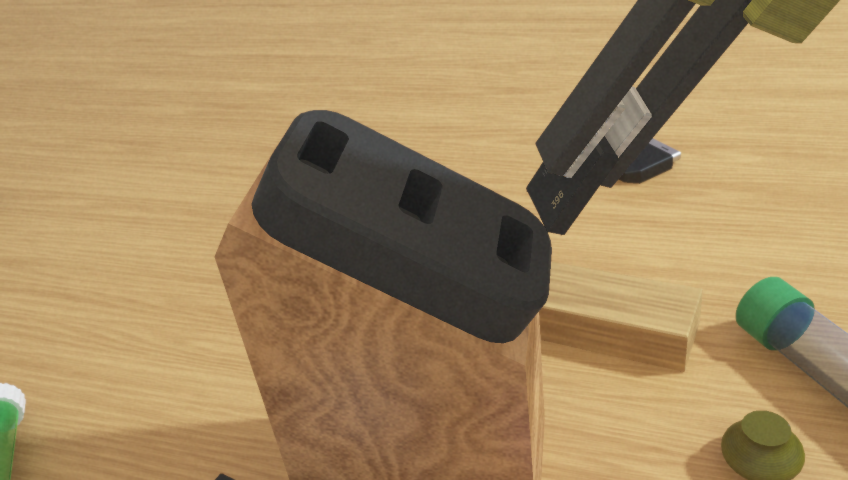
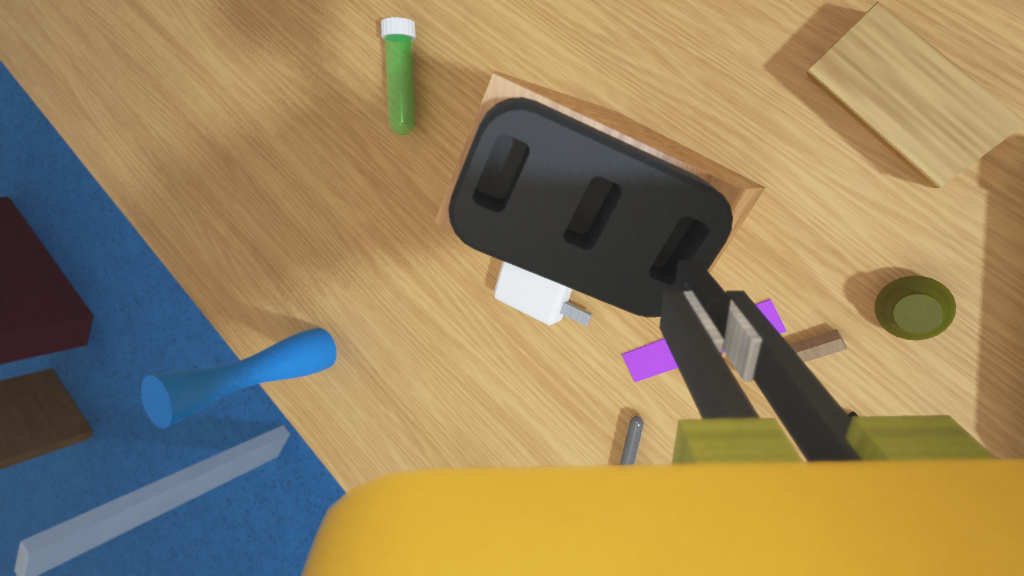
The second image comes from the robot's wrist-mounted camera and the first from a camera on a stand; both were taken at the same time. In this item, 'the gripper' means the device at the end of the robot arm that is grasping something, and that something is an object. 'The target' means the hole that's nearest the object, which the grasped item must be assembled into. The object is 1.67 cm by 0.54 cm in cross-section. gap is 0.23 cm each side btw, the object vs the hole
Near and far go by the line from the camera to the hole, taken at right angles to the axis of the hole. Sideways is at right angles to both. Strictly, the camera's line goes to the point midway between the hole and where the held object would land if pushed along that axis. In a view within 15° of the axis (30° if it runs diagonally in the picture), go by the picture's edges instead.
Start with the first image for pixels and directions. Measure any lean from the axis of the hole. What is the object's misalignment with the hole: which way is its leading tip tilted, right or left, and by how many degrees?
Right, 2 degrees

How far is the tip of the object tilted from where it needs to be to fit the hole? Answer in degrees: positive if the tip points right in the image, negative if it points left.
+2°

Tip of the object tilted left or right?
Right

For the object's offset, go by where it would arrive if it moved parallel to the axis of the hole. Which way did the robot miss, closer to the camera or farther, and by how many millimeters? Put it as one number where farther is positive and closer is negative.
-4.7 mm

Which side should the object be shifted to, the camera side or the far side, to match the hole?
The far side, 4.7 mm.

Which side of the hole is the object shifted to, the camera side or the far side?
The camera side, 4.7 mm.

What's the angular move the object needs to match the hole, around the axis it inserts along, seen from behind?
25 degrees clockwise

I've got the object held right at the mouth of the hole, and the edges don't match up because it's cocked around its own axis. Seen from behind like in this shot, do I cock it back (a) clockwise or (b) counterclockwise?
a
